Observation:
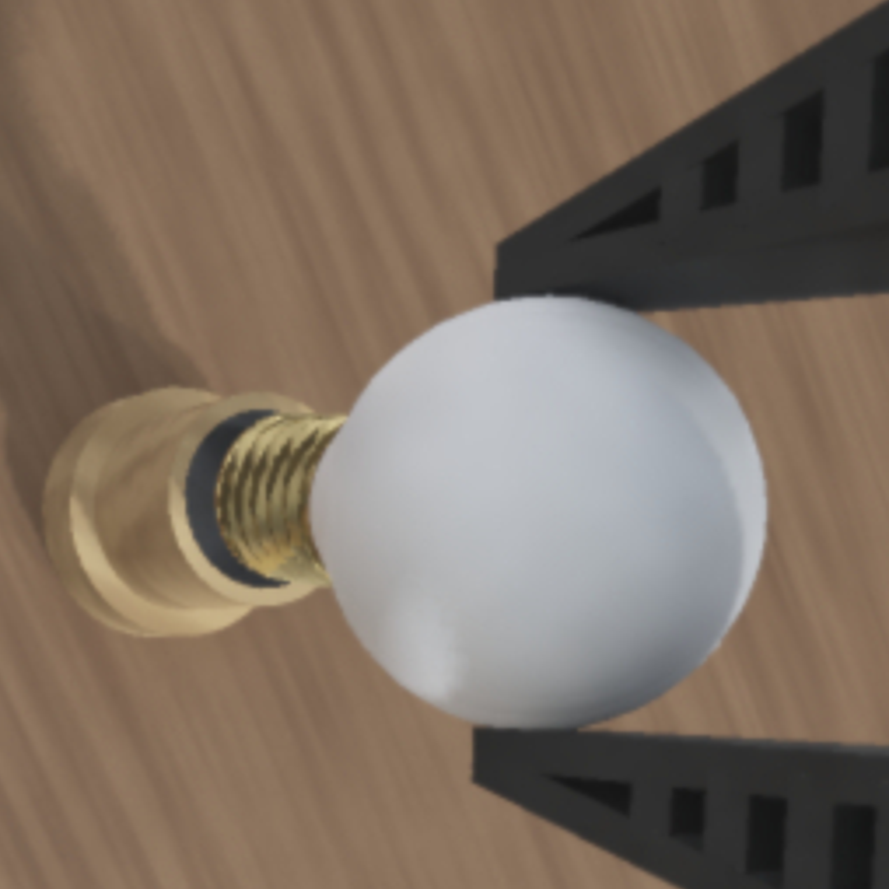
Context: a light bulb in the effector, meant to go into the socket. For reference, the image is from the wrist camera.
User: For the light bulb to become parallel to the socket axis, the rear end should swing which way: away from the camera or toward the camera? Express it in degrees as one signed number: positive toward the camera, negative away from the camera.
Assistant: +4.1
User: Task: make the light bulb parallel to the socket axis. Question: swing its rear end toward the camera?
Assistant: yes
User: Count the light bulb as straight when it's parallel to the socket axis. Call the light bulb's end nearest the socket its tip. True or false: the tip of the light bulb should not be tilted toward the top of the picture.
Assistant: True
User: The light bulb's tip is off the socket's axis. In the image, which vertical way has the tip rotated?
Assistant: Up
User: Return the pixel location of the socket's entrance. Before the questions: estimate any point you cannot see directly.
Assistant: (264, 499)
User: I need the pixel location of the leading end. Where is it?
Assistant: (280, 496)
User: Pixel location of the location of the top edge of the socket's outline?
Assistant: (251, 409)
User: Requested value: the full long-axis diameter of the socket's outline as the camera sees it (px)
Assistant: 179
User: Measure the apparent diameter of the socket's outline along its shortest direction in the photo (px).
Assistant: 155
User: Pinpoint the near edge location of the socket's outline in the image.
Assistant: (185, 511)
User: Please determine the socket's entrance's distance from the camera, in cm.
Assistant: 14.8 cm
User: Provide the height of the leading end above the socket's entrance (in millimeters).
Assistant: 2.5
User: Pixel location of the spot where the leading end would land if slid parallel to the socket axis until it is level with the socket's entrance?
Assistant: (263, 499)
